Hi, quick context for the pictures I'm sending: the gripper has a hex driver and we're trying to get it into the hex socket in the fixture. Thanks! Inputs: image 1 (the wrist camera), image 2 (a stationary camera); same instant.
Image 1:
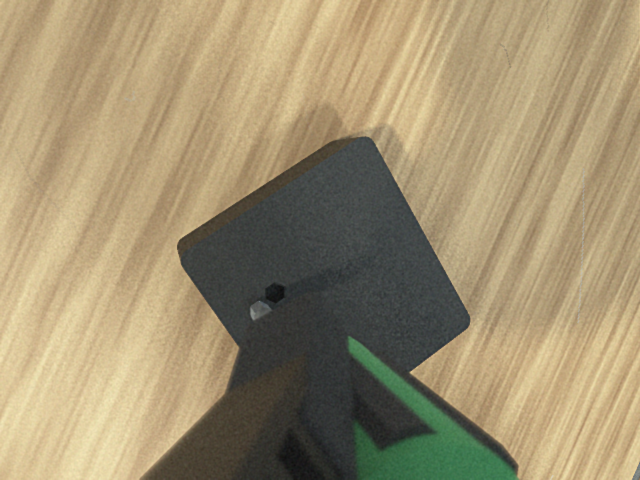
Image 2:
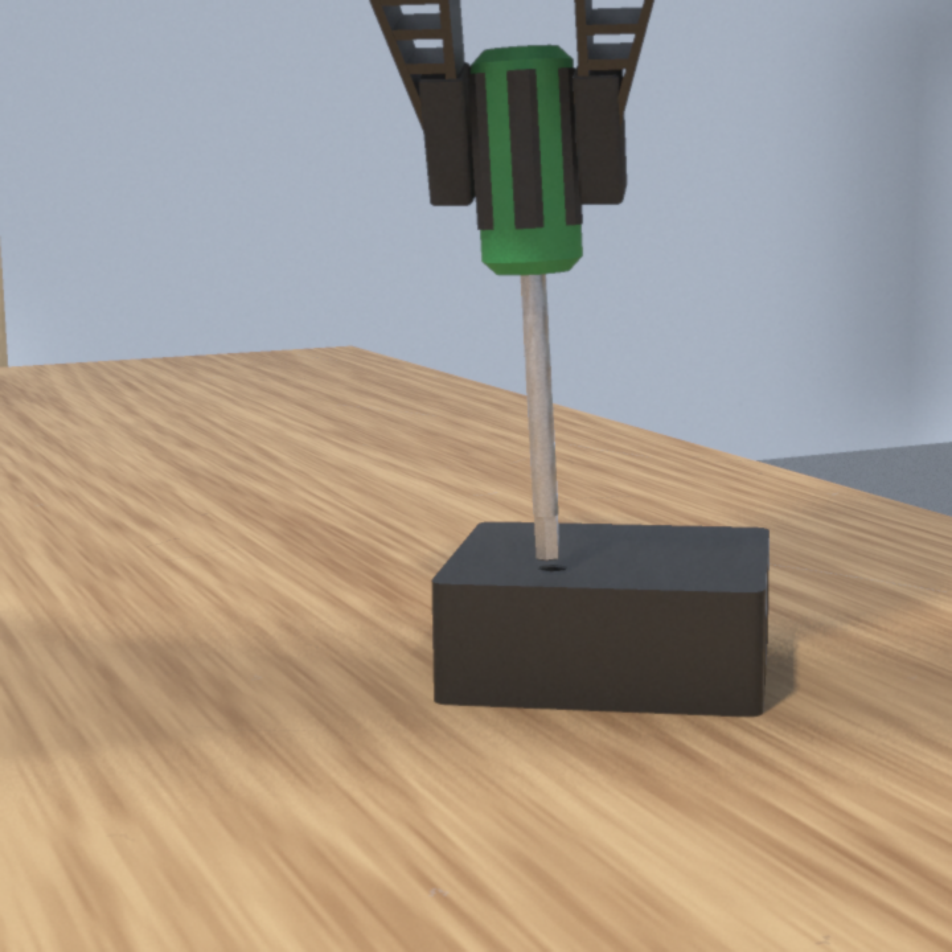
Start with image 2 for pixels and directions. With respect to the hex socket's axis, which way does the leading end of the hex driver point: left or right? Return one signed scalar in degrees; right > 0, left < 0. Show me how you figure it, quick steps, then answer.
Leading end at [548, 558]
50 mm back along its center line: [536, 335]
If it were straight, that would be at [546, 335]
The difference has a component of 10.2 px left
At about 4.58 px/mm, that's 10.2 / 4.58 = 2.2 mm
Its rear end leans asin(2.2 / 50) = 3° that way, so its leading end points right
=> 3
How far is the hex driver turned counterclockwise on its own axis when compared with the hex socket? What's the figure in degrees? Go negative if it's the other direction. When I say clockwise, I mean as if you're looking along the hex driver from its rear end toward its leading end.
0
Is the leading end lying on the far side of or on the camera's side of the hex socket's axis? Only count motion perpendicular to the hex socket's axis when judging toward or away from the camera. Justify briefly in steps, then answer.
Image 2: leading end at [548, 558], hex socket at [552, 568]
Image 1: leading end at [258, 310], hex socket at [275, 293]
Let g be the gap along the axis, d the offset away from image 2's camera, and s the offset to the right in image 2
s ≈ -1.0 mm
In image 2 it looks 2.1 mm out along the axis: 0.97 g + 0.23 d = 2.1
In image 1 it looks -6.7 mm across the axis (right is positive): 1.0 d - 0.03 s = -6.7
Solving: g = 3.8 mm, d = -6.7 mm
=> camera's side
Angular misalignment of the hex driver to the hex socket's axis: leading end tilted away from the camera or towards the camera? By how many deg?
0°
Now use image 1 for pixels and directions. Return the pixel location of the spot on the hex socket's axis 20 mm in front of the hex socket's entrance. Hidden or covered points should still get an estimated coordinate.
[291, 310]
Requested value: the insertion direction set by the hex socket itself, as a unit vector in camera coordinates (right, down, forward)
[-0.29, -0.13, 0.95]
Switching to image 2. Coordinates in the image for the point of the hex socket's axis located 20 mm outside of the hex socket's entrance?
[552, 481]
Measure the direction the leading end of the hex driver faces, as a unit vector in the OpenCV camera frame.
[0.06, 0.98, 0.17]
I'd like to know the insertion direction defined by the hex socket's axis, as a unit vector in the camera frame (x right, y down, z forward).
[0.02, 0.98, 0.18]
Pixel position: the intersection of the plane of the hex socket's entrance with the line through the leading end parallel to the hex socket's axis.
[548, 575]
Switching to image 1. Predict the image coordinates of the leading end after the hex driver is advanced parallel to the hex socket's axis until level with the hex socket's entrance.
[256, 306]
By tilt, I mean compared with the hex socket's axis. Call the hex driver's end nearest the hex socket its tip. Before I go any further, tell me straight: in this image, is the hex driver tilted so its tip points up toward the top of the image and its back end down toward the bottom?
No
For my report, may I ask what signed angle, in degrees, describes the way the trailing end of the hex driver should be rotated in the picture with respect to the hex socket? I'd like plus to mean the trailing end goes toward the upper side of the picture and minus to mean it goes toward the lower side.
-2°
